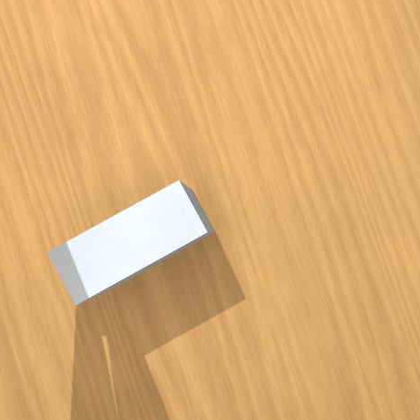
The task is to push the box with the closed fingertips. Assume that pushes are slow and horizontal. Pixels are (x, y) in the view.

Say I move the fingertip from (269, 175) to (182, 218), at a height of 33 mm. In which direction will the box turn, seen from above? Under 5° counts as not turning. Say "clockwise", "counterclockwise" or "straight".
straight
